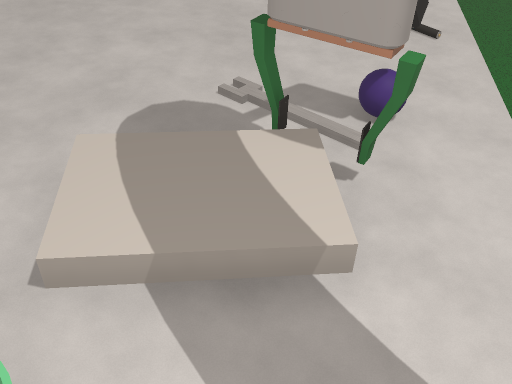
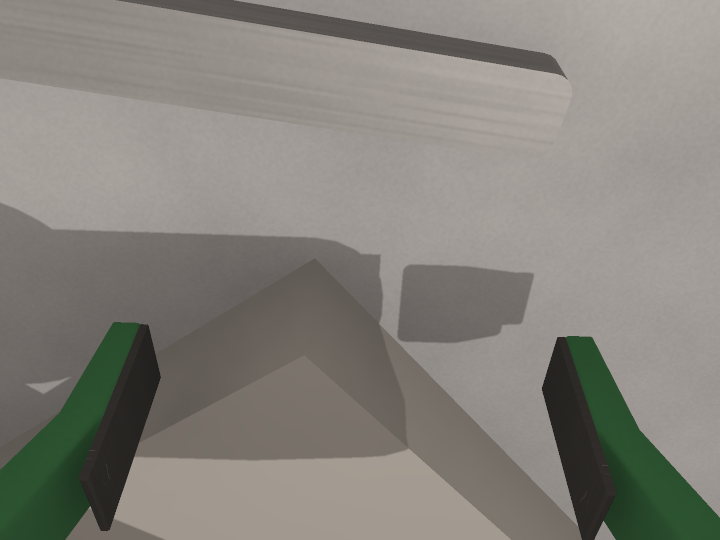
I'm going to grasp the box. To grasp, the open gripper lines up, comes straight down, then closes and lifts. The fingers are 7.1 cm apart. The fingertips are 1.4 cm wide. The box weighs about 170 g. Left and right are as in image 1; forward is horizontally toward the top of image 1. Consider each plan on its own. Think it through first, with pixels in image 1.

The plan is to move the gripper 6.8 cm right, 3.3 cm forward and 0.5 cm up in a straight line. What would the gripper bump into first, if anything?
Path of the gripper's tip: [319, 144] to [394, 120]
Height above the table: 1.8 cm to 2.3 cm
Nothing is in the way.
Answer: Nothing

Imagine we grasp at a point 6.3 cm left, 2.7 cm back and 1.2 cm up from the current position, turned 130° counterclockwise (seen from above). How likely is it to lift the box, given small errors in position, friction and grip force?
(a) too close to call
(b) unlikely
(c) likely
Open fingertips: [237, 123] and [247, 175]
Their height above the table: 3.0 cm
Way in: clear.
Between the pads: nothing. They close 0.4 cm short of it.
Answer: b

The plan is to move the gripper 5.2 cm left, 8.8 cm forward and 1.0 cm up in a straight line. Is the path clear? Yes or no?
Path of the gripper's tip: [319, 144] to [256, 82]
Height above the table: 1.8 cm to 2.8 cm
Nothing is in the way.
Answer: Yes
